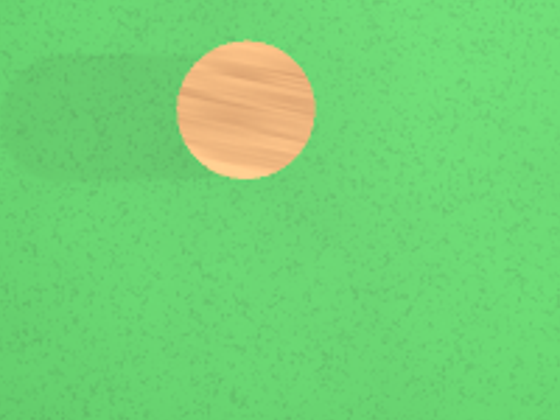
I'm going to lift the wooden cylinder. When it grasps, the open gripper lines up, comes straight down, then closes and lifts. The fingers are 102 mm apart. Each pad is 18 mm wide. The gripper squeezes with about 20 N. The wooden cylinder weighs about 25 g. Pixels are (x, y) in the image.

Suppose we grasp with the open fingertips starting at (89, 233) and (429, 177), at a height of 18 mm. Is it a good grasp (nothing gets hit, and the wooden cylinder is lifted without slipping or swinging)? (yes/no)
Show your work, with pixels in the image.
Way in: clear.
The fingers overlap it by 17 mm from their tips.
They only catch its edge, so the first finger pushes it aside.
Answer: no
